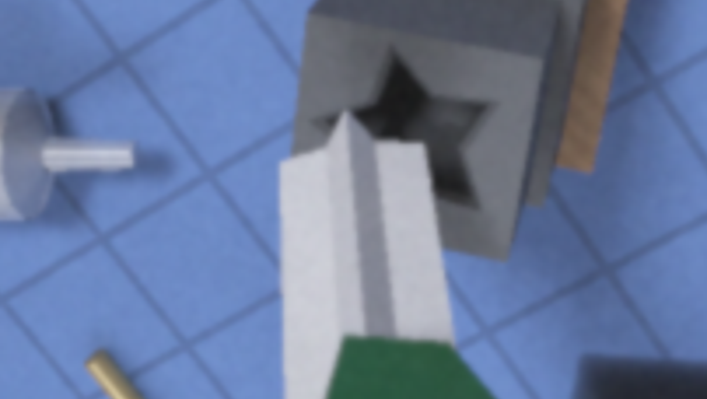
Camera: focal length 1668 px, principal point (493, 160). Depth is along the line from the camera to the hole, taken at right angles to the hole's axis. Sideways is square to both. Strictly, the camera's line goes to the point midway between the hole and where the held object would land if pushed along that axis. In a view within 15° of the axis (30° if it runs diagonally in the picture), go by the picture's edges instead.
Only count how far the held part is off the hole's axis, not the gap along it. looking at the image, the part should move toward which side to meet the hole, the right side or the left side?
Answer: the right side

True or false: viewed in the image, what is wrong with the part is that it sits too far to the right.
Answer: False

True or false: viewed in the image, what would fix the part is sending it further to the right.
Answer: True

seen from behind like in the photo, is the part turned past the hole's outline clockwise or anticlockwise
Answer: clockwise

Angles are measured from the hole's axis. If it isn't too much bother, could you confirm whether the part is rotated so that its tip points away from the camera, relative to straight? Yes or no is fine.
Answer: No

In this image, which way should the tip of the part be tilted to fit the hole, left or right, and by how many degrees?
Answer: Right, 17.3 degrees

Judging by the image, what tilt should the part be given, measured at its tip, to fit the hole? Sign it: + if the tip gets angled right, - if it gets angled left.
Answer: 17.3°

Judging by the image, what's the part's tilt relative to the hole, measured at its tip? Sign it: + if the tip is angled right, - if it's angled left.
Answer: -17.3°
